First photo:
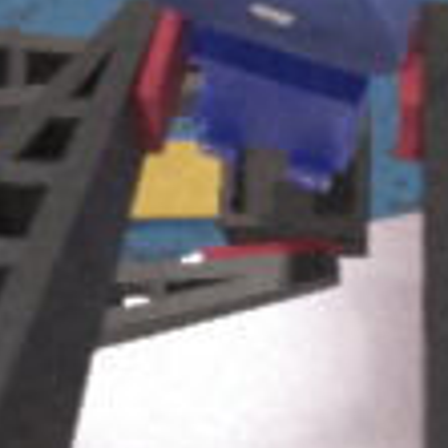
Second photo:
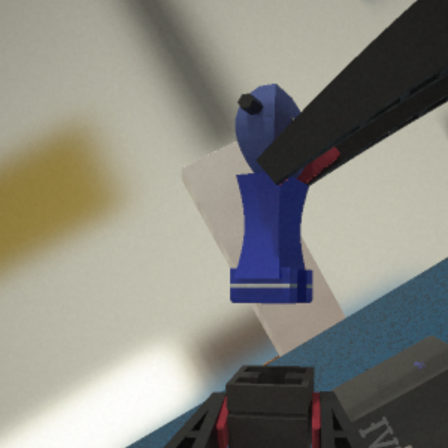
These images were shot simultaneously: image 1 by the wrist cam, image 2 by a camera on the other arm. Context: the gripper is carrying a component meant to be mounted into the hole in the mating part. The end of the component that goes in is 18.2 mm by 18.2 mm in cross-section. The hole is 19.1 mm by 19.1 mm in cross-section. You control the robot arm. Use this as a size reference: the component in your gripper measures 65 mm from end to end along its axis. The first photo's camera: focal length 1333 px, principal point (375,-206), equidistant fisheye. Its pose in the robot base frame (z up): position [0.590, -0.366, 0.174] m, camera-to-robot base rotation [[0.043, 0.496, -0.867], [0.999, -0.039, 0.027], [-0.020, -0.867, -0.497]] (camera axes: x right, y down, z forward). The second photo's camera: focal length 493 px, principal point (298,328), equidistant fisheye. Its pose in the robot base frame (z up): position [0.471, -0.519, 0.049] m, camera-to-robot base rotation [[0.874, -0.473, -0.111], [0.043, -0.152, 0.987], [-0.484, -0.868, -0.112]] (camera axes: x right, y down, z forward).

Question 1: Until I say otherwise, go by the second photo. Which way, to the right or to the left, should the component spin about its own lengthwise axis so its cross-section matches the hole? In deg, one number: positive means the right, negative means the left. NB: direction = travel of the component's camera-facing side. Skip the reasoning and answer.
15
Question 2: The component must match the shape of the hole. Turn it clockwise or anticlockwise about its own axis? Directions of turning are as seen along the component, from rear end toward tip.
anticlockwise
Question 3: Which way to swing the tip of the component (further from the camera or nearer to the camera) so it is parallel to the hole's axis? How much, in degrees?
further, 5°
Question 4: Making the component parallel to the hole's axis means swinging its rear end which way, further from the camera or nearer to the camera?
nearer
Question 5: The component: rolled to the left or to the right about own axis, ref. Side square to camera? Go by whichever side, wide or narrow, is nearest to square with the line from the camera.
left
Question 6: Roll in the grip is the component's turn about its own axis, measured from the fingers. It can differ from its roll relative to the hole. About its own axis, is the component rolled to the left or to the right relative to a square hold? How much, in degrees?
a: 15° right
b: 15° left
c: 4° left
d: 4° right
b
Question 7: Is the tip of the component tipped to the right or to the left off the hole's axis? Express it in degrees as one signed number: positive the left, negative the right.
1
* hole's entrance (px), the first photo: (294,155)
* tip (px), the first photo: (281,116)
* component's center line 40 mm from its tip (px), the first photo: (287,14)
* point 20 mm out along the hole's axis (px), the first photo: (284,118)
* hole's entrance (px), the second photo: (272,375)
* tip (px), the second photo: (272,302)
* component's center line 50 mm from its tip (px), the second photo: (275,136)
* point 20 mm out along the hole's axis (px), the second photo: (271,308)
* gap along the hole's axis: 21.8 mm
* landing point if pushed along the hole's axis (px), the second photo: (273,375)
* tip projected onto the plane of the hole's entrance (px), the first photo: (293,158)
